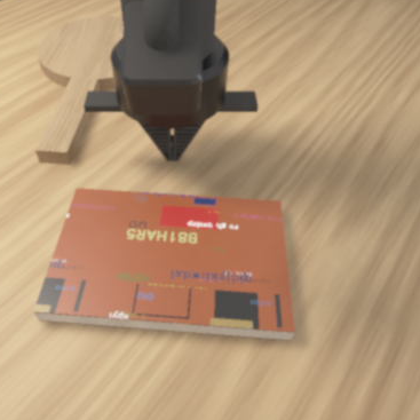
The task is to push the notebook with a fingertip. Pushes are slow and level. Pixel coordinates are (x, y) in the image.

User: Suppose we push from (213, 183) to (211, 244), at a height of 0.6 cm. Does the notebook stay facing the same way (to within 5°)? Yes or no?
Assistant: No
